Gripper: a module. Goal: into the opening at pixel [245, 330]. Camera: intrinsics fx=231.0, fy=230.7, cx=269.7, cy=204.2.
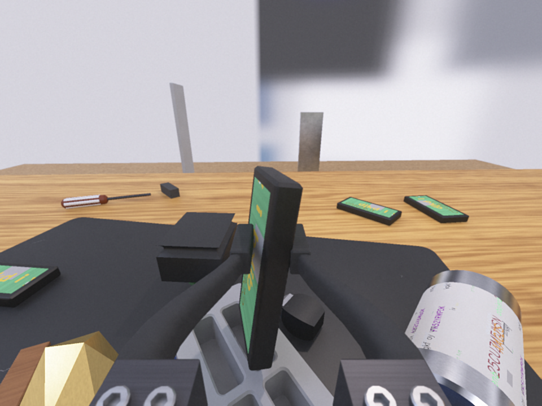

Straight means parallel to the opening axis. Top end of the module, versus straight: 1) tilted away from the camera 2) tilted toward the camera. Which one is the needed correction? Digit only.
2

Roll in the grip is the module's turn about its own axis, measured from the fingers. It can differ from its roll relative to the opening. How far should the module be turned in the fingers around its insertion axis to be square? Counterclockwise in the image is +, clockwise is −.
-14°

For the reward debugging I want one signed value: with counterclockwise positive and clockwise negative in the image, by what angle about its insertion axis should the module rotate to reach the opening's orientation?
20°

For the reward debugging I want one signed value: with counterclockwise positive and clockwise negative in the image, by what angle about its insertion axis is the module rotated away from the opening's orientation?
-20°

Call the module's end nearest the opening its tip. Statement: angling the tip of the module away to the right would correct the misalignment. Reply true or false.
true

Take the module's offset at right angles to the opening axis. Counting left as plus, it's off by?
-4 mm

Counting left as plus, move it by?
4 mm

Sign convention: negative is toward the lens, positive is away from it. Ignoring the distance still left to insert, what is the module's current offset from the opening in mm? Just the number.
-8
